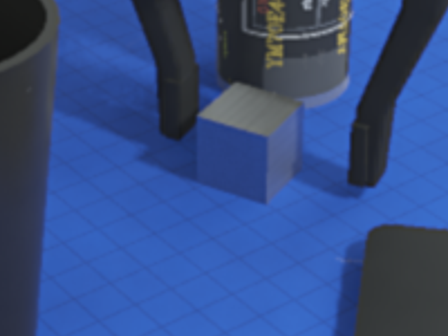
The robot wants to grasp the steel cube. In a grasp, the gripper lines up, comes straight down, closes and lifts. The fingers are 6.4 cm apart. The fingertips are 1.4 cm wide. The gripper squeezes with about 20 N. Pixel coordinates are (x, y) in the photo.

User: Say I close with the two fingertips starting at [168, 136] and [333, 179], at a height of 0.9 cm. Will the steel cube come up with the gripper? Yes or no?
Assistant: Yes
